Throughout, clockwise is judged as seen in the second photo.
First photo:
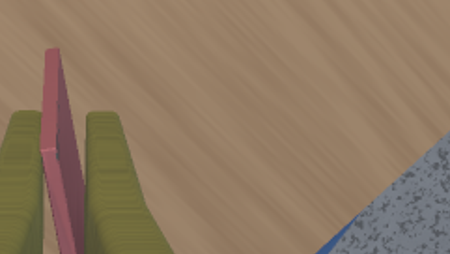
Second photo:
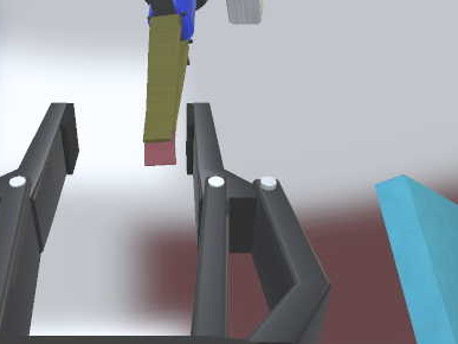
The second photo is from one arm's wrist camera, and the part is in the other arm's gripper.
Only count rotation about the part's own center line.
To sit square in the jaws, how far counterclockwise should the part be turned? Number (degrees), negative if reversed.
+10

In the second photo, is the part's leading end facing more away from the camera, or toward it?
Toward

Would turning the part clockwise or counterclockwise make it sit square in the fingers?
Counterclockwise
